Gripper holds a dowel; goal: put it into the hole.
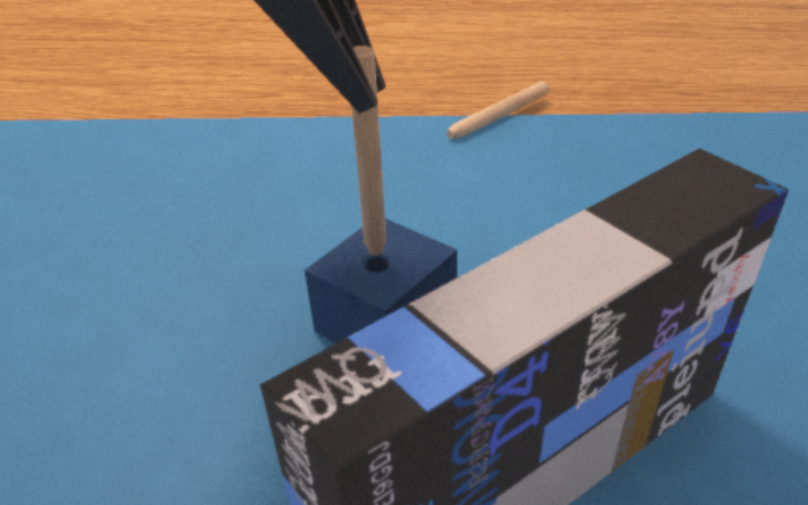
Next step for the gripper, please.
It's lined up and straight, so push it straight in.
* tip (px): (375, 251)
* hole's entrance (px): (376, 263)
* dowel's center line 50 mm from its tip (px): (364, 105)
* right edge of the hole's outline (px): (389, 262)
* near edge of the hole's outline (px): (377, 270)
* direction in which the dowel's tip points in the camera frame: [0.04, 0.71, 0.70]
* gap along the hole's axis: 4.9 mm
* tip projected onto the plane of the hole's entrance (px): (376, 263)
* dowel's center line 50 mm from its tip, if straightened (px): (364, 105)
